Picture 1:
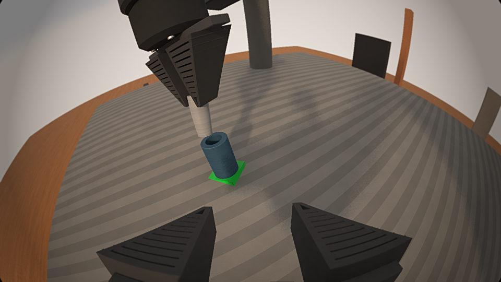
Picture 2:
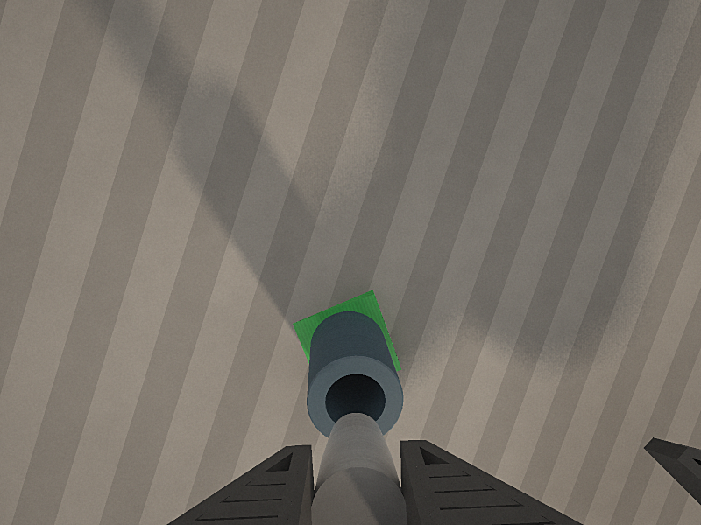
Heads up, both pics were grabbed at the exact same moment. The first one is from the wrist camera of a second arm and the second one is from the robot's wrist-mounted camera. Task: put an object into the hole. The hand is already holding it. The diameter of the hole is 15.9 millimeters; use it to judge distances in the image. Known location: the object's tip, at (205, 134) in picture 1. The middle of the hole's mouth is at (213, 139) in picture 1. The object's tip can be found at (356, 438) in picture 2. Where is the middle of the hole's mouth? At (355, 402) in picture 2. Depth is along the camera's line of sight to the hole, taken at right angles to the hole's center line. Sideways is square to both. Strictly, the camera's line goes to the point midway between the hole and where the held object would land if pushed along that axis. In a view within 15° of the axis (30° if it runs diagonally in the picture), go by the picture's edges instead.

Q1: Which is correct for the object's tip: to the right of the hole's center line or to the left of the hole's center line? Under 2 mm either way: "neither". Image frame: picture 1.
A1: left
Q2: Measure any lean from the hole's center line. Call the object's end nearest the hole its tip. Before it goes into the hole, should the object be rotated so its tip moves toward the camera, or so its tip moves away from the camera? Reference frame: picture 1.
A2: It should be rotated so its tip moves away from the camera.
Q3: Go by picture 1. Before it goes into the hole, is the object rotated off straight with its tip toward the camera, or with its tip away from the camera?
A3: It's rotated with its tip toward the camera.
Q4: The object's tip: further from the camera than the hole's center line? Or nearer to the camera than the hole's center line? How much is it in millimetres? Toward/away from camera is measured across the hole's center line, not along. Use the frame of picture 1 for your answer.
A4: nearer, 1.9 mm
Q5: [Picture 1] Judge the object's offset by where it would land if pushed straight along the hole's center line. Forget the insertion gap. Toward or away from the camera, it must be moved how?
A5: Away from the camera
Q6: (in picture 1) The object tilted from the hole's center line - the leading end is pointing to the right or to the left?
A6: left
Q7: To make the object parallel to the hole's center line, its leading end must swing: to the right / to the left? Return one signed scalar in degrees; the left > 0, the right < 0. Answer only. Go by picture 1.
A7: -9.3
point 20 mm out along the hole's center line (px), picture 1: (205, 120)
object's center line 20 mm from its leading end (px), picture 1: (200, 112)
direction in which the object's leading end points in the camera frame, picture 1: [0.13, 0.91, 0.39]
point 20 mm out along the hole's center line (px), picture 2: (361, 446)
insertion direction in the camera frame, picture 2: [-0.06, -0.21, 0.98]
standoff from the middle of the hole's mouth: 8.8 mm
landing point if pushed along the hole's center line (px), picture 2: (353, 419)
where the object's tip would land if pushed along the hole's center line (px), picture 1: (208, 142)
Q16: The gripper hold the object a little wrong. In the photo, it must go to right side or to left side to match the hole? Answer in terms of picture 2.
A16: Right side
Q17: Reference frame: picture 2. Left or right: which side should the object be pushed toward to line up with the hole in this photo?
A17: right
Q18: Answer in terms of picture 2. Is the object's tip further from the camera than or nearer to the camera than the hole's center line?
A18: further
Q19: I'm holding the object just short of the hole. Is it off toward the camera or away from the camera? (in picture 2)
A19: It's off away from the camera.
